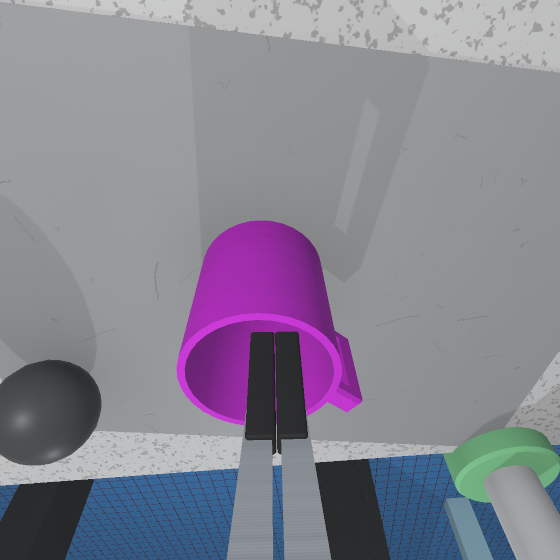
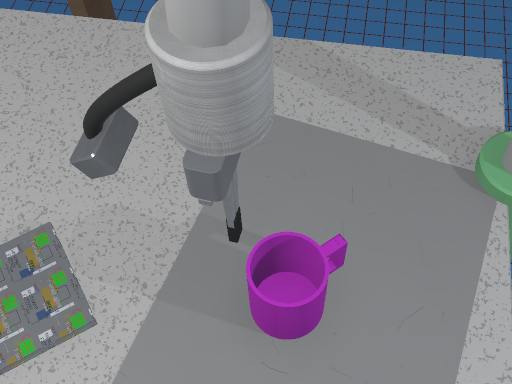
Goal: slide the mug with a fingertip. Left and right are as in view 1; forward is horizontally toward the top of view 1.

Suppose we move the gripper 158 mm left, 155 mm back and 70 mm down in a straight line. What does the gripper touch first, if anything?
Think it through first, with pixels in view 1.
Path of the gripper's tip: (274, 340) to (43, 439)
Height above the table: 107 mm to 37 mm
After 178 mm, a finger hits the ball at (60, 432).
Answer: The ball
